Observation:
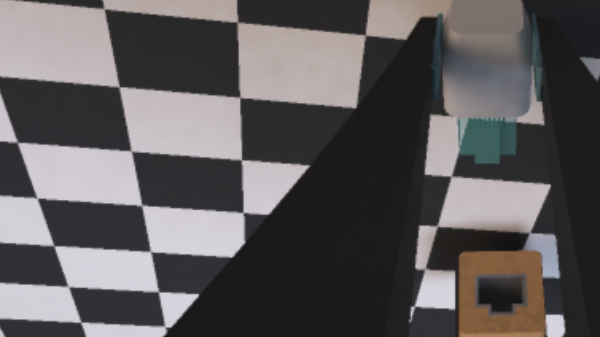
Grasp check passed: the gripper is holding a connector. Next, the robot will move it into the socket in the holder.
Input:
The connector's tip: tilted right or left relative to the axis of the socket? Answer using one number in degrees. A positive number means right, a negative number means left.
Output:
0
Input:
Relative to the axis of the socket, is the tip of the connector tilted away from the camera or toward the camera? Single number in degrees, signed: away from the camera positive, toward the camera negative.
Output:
-6
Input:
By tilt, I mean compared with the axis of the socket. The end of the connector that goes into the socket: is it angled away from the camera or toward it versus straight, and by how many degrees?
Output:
Toward the camera, 6°
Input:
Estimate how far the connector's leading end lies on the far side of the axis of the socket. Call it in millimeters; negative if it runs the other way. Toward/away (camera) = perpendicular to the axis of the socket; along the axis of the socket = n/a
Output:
+0.1
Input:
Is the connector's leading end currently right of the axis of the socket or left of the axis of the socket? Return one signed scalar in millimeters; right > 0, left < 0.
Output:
-3.6
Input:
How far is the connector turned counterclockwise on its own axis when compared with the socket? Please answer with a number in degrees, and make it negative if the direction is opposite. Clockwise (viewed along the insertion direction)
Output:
-1
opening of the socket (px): (501, 290)
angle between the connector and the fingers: 72°
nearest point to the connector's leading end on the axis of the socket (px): (504, 143)
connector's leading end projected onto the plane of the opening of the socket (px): (487, 289)
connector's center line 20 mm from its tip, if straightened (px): (487, 84)
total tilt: 6°
